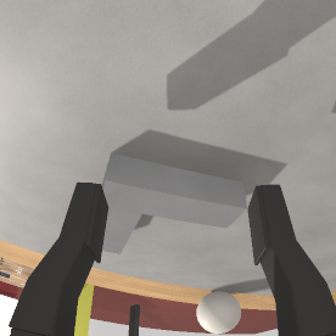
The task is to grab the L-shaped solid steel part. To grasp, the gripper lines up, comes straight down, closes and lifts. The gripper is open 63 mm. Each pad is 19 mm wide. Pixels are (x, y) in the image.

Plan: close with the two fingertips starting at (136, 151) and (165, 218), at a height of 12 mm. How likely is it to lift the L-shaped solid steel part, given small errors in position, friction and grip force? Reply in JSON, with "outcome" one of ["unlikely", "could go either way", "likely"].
{"outcome": "could go either way"}
